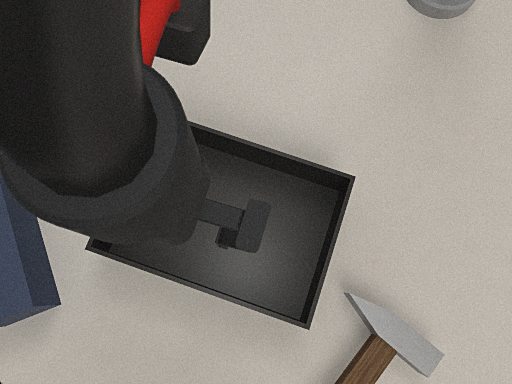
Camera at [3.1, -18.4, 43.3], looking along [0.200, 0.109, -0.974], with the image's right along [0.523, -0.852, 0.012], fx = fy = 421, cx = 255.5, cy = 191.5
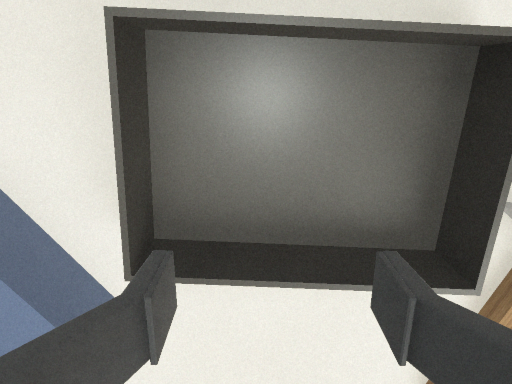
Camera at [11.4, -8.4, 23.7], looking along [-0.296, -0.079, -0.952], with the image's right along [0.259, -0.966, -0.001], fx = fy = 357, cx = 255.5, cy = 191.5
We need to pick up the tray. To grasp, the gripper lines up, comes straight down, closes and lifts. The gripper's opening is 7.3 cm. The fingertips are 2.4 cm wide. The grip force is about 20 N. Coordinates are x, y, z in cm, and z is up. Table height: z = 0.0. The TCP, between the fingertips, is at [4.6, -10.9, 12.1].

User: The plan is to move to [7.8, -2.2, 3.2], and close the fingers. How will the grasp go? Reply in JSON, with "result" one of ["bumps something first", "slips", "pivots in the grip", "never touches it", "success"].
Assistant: {"result": "success"}

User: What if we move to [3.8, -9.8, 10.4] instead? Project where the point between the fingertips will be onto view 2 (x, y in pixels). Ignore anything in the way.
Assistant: [242, 267]

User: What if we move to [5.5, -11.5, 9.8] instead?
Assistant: [290, 236]

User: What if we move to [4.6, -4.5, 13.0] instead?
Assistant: [90, 250]

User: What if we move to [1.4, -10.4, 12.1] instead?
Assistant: [239, 344]

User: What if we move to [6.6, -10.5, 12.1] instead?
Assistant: [278, 229]

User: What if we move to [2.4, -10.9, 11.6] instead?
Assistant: [258, 319]
